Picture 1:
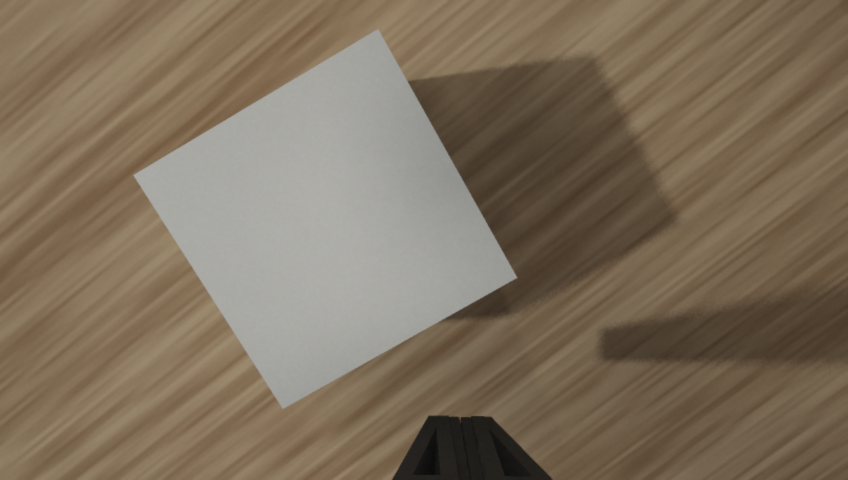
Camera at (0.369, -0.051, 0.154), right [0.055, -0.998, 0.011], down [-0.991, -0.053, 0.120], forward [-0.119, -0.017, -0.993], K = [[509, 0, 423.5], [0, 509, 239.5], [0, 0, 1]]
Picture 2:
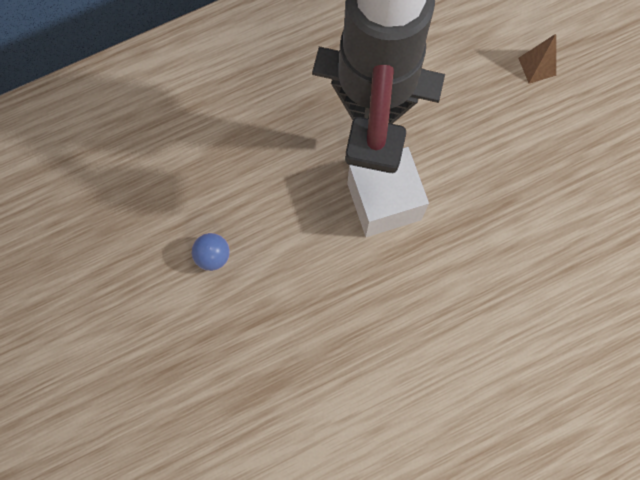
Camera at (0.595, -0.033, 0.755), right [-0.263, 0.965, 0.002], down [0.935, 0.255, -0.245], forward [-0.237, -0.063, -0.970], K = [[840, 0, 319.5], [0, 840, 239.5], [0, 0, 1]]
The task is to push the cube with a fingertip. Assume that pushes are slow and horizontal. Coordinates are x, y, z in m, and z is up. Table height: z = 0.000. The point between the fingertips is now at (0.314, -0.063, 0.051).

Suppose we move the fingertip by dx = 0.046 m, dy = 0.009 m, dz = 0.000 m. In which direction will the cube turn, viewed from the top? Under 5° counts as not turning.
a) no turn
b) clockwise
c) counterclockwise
c

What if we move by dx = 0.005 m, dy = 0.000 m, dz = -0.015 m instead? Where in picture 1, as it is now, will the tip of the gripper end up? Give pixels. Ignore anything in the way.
(455, 385)
